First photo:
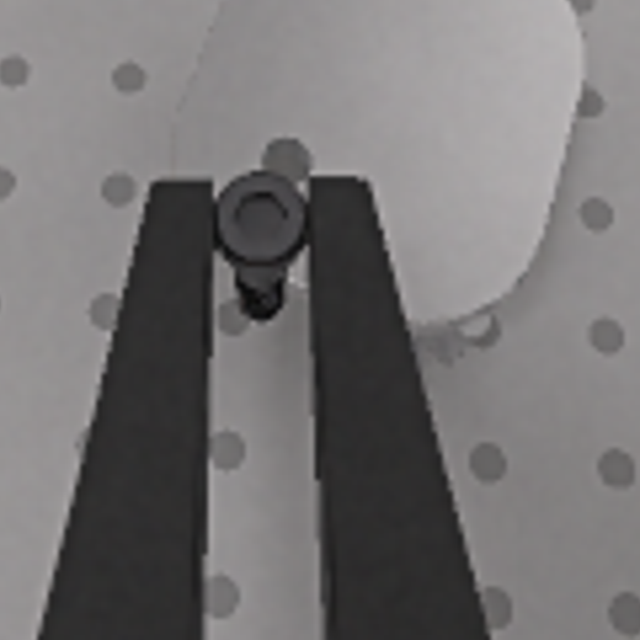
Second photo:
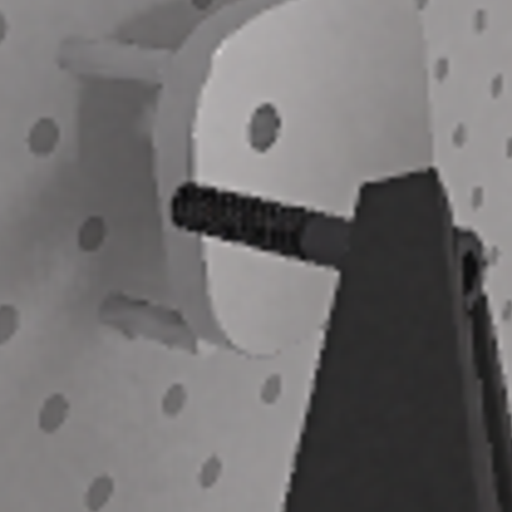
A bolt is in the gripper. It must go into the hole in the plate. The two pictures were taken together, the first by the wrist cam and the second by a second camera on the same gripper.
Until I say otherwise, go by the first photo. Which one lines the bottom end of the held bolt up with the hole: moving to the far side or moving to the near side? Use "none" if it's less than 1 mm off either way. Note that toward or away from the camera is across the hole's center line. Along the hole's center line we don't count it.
far side
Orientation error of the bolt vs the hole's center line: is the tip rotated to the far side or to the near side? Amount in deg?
far side, 3°
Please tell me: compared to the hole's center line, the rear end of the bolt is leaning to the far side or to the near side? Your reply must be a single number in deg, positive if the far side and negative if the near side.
-3
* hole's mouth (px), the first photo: (286, 161)
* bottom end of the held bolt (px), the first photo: (260, 298)
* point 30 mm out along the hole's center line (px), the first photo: (303, 73)
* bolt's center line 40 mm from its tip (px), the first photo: (260, 221)
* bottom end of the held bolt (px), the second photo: (186, 205)
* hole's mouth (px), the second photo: (264, 127)
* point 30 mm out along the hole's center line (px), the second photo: (453, 161)
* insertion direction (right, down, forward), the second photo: [-0.85, -0.09, 0.52]
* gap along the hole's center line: 2.1 mm
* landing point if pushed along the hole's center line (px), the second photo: (173, 202)
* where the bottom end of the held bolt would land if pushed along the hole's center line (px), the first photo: (260, 302)
